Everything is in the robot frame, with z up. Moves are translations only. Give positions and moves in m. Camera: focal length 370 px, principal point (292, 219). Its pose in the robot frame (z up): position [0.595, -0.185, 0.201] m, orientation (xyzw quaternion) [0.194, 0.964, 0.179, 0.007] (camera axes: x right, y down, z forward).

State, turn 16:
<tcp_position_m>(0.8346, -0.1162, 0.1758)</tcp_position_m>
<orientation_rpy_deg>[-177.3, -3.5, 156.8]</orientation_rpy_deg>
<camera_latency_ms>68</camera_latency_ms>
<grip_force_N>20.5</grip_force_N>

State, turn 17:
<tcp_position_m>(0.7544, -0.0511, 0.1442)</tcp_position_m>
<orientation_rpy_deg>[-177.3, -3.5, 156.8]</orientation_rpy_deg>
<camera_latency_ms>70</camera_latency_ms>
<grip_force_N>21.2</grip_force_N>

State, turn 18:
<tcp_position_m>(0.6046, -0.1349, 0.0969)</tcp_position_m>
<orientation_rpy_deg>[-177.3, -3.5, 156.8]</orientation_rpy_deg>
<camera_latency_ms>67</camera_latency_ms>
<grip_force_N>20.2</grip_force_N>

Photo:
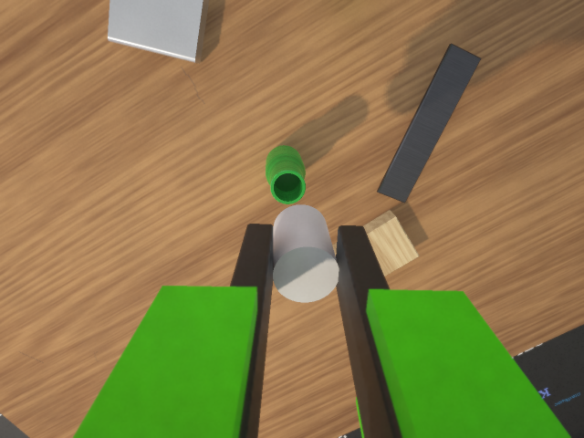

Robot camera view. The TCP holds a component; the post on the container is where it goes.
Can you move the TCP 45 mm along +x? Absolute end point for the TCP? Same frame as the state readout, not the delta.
(0.6496, -0.1349, 0.0969)
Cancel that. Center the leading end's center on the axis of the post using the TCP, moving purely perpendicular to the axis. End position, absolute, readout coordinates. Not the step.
(0.6044, -0.1433, 0.0969)
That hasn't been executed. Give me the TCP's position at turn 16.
(0.8346, -0.1162, 0.1758)
